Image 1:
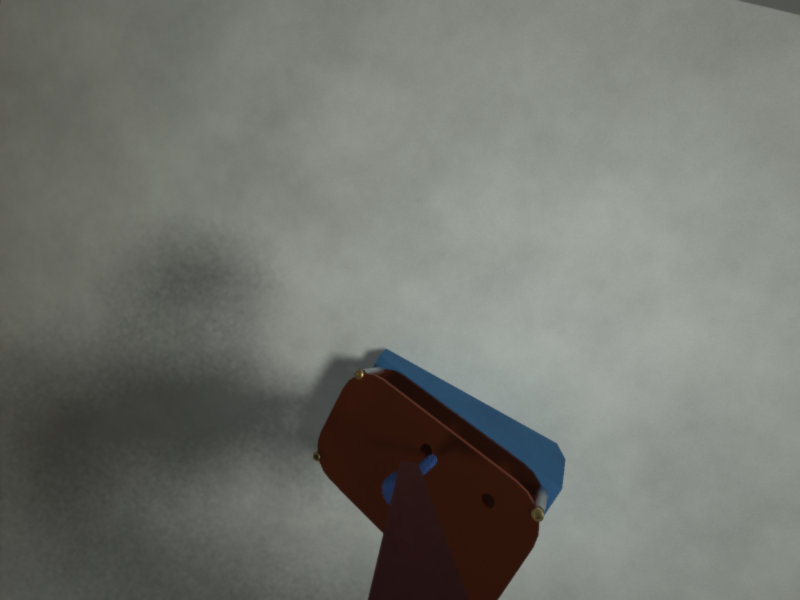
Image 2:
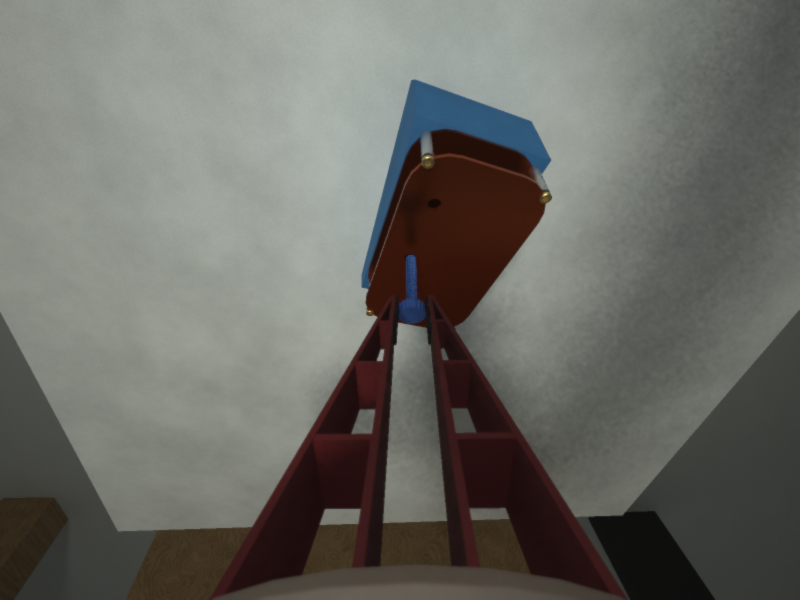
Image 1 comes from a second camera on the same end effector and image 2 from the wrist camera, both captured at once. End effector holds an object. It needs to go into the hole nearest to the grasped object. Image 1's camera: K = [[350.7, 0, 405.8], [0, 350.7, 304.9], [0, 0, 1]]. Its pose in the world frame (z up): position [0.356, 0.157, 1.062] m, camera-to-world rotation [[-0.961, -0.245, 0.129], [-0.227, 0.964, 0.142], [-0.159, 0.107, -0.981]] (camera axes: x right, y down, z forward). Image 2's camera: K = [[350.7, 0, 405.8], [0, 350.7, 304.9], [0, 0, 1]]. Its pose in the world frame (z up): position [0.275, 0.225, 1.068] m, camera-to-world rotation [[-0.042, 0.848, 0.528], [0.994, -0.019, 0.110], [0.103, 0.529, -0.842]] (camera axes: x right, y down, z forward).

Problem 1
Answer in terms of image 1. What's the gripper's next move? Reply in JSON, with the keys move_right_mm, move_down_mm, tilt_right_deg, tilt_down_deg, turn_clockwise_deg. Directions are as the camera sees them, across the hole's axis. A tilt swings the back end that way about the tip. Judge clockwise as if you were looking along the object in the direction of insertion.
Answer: {"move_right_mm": -5.7, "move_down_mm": -1.4, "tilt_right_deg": 0, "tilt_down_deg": 0, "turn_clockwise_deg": 0}
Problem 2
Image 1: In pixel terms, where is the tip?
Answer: (432, 459)
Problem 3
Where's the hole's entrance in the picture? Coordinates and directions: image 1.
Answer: (426, 450)
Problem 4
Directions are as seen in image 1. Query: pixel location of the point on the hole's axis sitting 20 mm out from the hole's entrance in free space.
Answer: (408, 464)
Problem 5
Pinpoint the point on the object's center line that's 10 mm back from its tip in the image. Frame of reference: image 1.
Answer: (423, 467)
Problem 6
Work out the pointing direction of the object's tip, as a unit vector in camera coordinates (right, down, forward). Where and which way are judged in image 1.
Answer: [0.44, 0.06, 0.89]
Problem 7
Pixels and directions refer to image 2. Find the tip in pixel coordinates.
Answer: (411, 258)
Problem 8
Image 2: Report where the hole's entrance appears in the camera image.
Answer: (410, 258)
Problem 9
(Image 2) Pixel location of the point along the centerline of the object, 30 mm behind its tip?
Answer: (411, 304)
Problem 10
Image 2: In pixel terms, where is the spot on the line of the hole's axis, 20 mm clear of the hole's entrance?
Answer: (411, 286)
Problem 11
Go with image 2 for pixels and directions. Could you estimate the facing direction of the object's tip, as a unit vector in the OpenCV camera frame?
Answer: [0.00, -0.78, 0.63]
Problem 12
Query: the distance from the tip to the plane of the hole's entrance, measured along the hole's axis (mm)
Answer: 6 mm
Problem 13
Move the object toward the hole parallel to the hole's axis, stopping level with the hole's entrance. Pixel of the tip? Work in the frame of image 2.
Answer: (410, 249)
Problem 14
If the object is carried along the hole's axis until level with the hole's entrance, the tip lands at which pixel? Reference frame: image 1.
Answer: (437, 455)
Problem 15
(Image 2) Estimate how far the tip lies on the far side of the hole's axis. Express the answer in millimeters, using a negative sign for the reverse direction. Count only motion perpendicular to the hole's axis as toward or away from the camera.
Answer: -6
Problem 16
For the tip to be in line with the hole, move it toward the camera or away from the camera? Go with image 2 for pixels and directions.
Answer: away
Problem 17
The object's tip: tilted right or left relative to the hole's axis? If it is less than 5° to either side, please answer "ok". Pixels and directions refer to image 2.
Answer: ok
